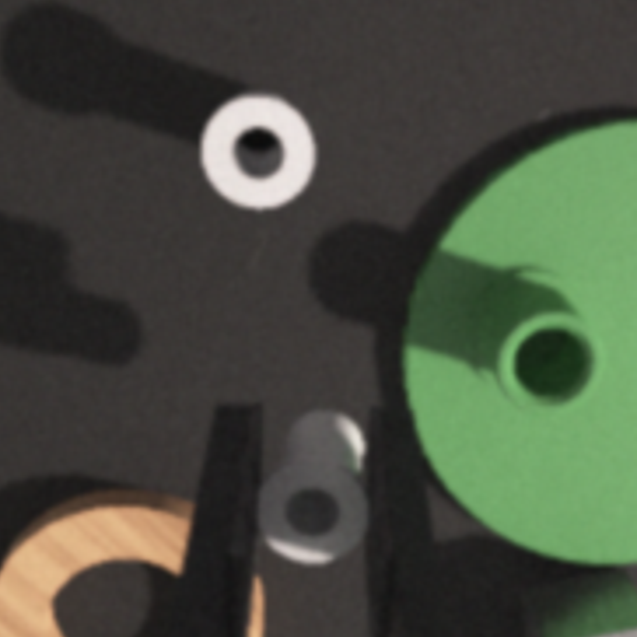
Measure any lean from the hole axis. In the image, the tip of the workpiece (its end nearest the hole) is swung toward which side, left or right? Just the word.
right
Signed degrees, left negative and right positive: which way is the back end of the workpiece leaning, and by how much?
-7°
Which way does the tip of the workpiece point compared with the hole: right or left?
Right
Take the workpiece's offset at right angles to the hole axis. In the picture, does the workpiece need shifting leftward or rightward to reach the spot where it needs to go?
It needs shifting rightward.
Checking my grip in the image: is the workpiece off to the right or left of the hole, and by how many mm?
Left, 35 mm
